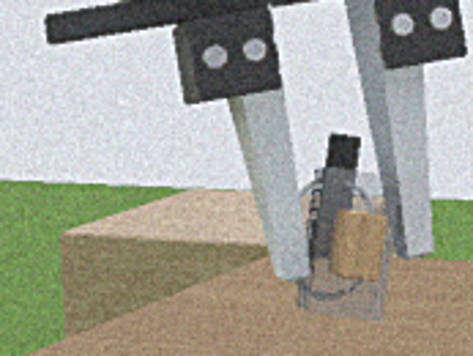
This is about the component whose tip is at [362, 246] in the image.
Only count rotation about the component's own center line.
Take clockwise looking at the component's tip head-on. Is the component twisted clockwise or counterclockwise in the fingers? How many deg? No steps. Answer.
Clockwise, 18 deg
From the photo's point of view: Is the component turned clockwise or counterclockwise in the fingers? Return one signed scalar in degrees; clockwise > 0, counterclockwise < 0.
+18
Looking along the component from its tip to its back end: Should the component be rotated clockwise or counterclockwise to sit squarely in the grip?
Counterclockwise
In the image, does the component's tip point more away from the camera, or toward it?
Toward
